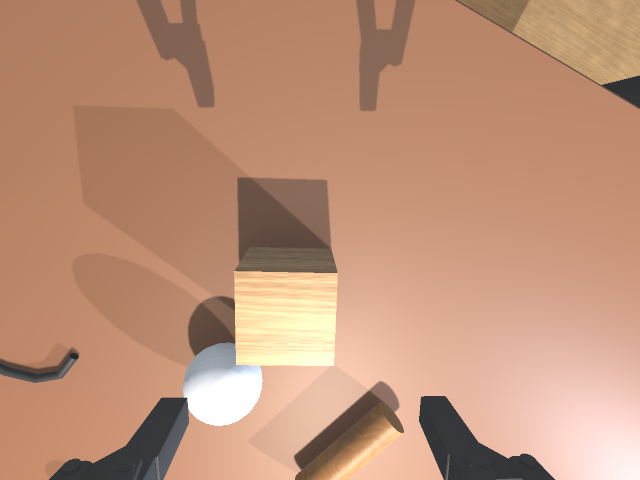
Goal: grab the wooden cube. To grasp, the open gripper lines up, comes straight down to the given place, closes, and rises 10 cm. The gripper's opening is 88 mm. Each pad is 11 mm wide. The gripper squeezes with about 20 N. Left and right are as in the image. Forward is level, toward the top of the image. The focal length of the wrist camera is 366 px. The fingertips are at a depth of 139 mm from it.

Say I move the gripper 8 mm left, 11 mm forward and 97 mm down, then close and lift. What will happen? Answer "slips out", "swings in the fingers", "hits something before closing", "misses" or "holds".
holds
